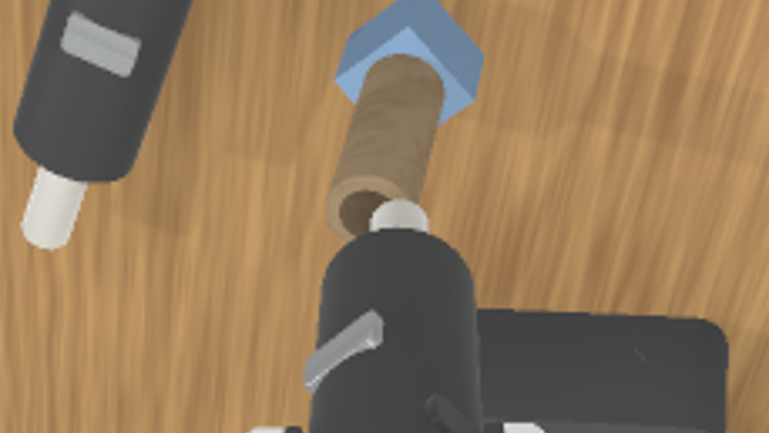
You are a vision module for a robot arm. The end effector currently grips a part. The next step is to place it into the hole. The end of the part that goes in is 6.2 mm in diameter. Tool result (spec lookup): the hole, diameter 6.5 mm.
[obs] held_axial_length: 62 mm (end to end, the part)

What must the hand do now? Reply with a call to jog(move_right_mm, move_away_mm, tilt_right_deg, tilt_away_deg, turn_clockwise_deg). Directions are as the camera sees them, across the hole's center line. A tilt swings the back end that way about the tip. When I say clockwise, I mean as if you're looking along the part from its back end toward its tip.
jog(-3.3, 1.1, -6, 9, 0)
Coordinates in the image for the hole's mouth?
(369, 216)
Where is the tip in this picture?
(399, 223)
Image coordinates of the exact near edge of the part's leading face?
(405, 200)
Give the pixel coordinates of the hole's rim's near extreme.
(375, 191)
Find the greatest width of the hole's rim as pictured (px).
61 px
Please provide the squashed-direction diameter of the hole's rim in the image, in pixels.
49 px
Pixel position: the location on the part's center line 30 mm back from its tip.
(396, 373)
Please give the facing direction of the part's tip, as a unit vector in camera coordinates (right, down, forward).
[-0.03, -0.60, 0.80]
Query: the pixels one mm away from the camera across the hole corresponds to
7.7
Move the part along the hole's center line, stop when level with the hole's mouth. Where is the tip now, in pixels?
(401, 216)
